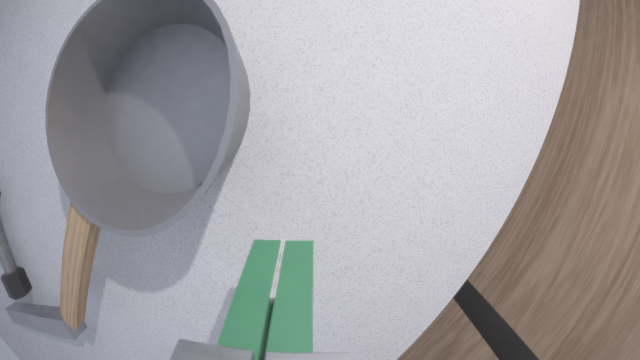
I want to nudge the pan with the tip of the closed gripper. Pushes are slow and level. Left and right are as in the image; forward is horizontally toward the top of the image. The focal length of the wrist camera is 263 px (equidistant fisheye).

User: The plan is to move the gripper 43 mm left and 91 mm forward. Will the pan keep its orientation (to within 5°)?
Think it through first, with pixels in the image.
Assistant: The push goes from [284, 255] to [194, 76].
In the image, it goes mostly up.
The center of mass is at [140, 120]. Projected to the push's height, it's at [121, 120].
The push's line passes right of the center of mass.
Pushing up, right of the center of mass, turns it counterclockwise.
Answer: No.

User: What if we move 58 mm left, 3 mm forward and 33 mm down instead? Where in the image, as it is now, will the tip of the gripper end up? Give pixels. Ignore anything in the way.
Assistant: [203, 224]
